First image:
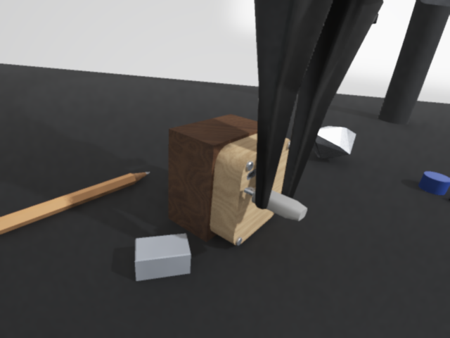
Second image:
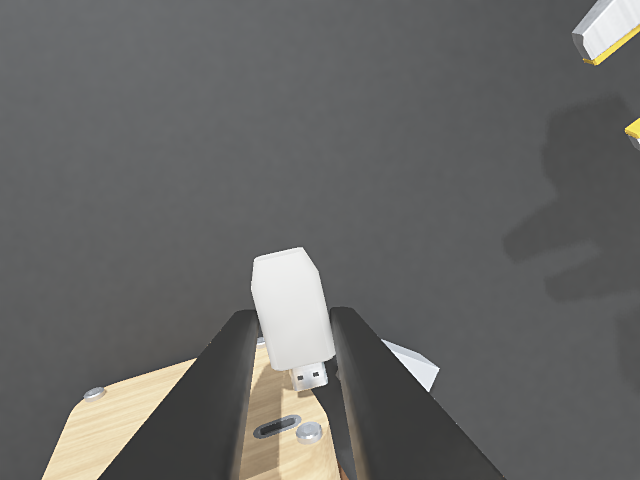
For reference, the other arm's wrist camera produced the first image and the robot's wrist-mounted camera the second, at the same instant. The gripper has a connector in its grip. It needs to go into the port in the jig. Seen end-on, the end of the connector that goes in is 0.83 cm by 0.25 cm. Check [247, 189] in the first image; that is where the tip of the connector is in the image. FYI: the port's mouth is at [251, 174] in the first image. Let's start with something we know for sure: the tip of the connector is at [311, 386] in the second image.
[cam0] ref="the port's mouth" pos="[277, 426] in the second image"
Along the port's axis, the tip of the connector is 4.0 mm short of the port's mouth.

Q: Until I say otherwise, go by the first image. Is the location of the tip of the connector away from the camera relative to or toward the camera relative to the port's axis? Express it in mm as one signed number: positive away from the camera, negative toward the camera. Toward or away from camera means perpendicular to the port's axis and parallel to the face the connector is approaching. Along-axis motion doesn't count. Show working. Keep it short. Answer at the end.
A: The first image: tip at [247, 189], port at [251, 174]
The second image: tip at [311, 386], port at [277, 426]
Let g be the gap along the axis, d the offset away from the first image's camera, and s the offset downward in the first image
s ≈ 8.8 mm
In the first image it looks 0.7 mm out along the axis: 0.9 g + 0.43 d - 0.01 s = 0.7
In the second image it looks 9.6 mm across the axis (right is positive): -0.9 d + 0.43 s = 9.6
Solving: g = 4.0 mm, d = -6.5 mm
=> -6.5
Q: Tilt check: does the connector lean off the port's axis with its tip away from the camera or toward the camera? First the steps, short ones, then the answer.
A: Tip at [247, 189]
30 mm back along its center line: [298, 212]
If it were straight, that would be at [298, 212]
The difference has a component of 0.5 px away from the camera
At about 0.52 px/mm, that's 0.5 / 0.52 = 1.0 mm
Its back end leans asin(1.0 / 30) = 2° that way, so its tip points toward the camera
=> toward
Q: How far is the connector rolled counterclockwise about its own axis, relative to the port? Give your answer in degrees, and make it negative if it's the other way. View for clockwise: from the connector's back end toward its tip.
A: -15
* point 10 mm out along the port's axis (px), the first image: [267, 180]
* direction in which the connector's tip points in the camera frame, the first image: [-0.80, -0.34, 0.49]
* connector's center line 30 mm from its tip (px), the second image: [281, 264]
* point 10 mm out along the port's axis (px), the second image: [268, 385]
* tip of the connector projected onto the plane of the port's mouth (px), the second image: [314, 401]
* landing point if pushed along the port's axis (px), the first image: [241, 186]
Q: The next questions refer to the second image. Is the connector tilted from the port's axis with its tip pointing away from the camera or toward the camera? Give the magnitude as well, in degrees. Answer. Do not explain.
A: toward, 1°
